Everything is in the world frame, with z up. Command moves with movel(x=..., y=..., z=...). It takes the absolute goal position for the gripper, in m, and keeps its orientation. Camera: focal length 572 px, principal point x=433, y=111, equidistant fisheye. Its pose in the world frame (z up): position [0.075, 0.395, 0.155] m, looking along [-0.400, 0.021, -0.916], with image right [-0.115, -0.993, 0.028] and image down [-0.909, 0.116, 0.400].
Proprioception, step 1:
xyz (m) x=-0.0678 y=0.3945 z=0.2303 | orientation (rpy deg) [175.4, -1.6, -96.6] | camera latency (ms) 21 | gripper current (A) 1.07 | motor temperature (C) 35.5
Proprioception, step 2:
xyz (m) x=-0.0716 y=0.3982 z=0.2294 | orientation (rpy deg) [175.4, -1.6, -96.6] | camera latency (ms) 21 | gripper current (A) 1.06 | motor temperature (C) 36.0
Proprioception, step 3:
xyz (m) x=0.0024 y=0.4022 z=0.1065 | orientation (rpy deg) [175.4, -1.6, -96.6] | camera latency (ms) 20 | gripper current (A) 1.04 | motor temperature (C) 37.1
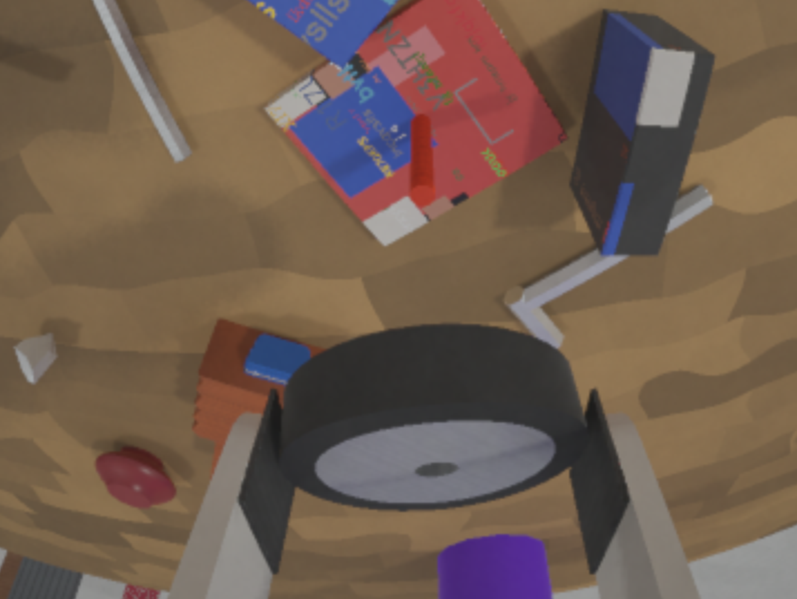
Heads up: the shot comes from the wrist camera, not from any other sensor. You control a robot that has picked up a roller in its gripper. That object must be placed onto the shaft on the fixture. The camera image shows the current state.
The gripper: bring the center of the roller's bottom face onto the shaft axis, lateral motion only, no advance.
movel(x=0.0046, y=0.4023, z=0.1065)
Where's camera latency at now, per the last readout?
20 ms
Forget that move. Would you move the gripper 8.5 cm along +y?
movel(x=0.0024, y=0.4872, z=0.1065)
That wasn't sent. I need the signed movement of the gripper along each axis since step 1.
x=0.0702 y=0.0077 z=-0.1238
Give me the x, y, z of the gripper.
x=0.0024 y=0.4022 z=0.1065
